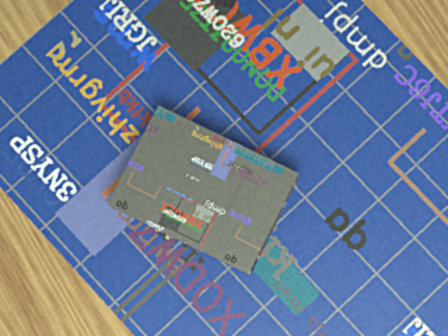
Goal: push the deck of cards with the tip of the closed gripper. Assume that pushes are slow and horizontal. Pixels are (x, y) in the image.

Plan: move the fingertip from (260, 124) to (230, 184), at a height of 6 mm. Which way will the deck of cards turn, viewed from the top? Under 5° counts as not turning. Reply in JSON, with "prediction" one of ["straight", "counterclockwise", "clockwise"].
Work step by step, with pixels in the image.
In the image, it goes mostly down.
The center of mass is at (204, 190).
The push's line passes right of the center of mass.
Pushing down, right of the center of mass, turns it clockwise.
Answer: {"prediction": "clockwise"}
